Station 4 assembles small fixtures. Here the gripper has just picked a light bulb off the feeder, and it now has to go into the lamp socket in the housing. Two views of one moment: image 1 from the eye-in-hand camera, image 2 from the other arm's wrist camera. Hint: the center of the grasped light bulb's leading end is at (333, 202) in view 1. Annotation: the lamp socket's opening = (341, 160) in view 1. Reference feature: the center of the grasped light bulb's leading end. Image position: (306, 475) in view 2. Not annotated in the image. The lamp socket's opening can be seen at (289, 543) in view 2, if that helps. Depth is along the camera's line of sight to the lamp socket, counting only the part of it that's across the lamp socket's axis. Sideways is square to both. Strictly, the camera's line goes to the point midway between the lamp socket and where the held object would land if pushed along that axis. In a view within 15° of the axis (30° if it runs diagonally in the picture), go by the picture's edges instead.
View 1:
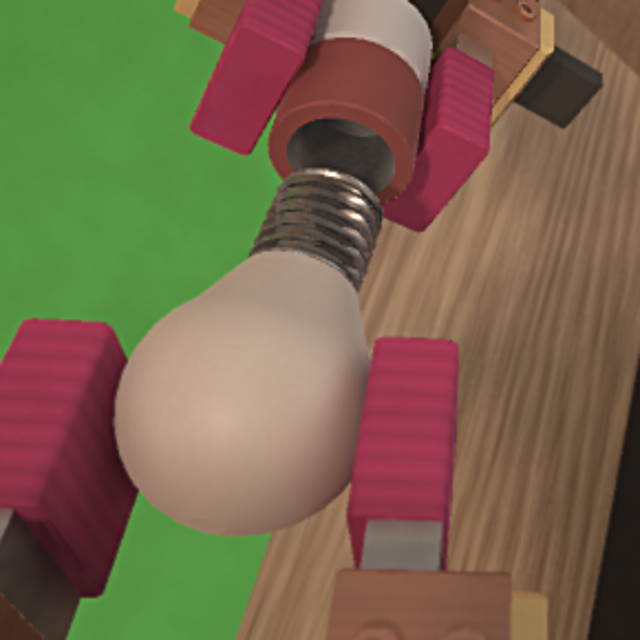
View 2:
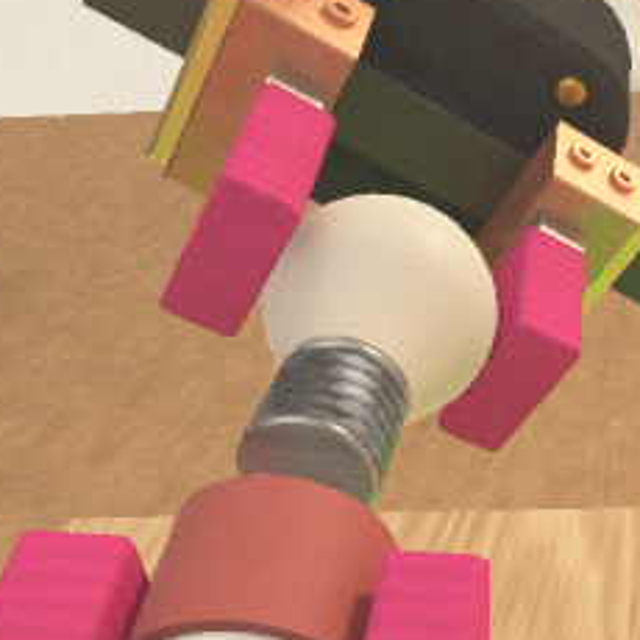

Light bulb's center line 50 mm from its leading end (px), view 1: (216, 503)
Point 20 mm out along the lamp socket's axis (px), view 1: (320, 247)
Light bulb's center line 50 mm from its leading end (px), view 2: (403, 264)
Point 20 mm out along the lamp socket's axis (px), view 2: (325, 415)
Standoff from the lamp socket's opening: 10 mm
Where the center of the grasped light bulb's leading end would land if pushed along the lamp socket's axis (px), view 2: (287, 543)
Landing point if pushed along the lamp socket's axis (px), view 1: (343, 160)
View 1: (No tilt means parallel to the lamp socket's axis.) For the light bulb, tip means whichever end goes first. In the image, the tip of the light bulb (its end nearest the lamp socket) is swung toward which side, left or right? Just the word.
right
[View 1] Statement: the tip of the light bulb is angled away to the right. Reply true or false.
true
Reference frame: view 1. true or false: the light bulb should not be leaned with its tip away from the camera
false
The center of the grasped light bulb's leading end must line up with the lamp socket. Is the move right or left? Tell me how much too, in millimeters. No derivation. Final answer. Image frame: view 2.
0 mm
